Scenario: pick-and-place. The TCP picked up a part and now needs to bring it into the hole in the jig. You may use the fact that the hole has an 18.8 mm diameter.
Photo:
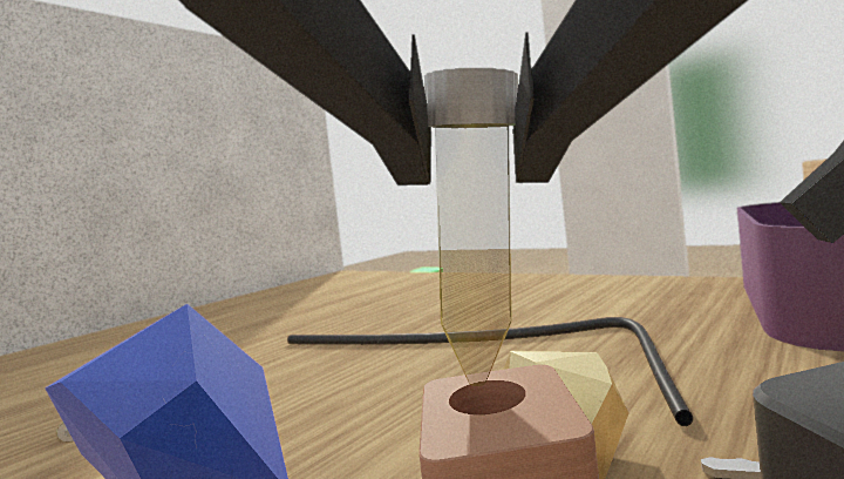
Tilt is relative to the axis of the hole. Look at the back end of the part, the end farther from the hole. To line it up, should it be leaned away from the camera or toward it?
Away
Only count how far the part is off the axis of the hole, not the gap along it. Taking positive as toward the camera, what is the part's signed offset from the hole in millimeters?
-5.2 mm
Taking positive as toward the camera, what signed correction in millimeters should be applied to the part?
+5.2 mm
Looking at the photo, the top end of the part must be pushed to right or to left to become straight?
left
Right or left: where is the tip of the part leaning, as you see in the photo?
left
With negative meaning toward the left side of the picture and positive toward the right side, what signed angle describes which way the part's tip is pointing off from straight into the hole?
-5°
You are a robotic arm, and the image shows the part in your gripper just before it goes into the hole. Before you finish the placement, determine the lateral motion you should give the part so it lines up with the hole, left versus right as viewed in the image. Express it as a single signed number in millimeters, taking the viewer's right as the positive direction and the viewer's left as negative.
+2.0 mm
